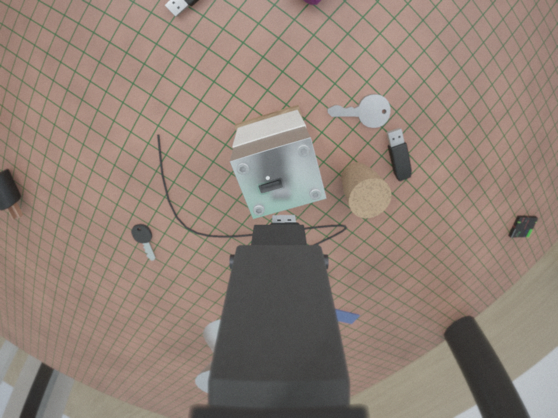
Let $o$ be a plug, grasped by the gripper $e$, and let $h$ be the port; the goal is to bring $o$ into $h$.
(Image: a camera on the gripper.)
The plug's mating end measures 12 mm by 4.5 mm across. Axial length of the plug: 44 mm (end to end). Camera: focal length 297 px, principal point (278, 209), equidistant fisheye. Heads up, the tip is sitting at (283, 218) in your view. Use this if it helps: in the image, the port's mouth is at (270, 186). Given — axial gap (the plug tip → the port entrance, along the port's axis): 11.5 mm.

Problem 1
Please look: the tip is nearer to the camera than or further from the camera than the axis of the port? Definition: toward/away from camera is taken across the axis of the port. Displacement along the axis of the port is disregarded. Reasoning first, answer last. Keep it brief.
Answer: Tip at (283, 218), port at (270, 186)
Gap along the axis ≈ 11.5 mm
Pushed straight in, it lands at (282, 207)
Its miss has a component of 22.2 px further from the camera
Scale that way ≈ 1.59 px/mm
Offset = 22.2 / 1.59 = 14.0 mm
So: further
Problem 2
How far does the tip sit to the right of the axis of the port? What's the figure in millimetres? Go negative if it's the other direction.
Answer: +5.3
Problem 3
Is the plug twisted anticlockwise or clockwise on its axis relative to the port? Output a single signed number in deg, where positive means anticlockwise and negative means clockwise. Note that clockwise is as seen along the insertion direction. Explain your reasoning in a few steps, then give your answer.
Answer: Across its tip, its midline runs from (272, 218) to (295, 218)
Matched to the port, that would run from (272, 221) to (294, 215)
So it's rolled about 17° clockwise
So: -17
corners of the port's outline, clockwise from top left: (258, 185), (280, 179), (283, 187), (261, 193)
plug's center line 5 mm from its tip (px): (284, 223)
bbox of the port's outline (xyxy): [258, 179, 283, 193]
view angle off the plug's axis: 29°
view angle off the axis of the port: 27°
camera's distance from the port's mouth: 16.0 cm
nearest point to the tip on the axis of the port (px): (271, 196)
